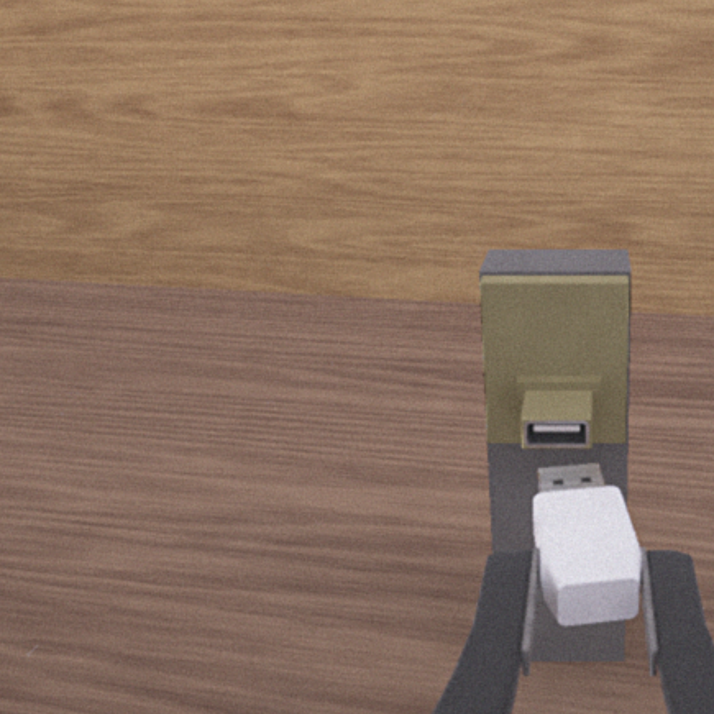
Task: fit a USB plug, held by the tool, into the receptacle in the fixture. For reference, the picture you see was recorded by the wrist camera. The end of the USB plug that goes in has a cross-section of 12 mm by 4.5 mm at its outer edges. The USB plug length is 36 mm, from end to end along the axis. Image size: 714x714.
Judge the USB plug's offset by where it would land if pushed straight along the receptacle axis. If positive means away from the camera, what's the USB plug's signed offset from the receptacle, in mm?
+1.9 mm

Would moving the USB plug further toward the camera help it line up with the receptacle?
Yes

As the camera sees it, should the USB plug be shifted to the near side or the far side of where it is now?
the near side

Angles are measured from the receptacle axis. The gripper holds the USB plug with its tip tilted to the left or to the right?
The tip is tilted to the left.

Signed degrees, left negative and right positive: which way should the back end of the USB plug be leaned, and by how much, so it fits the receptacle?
-9.0°

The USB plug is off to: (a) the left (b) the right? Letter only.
b
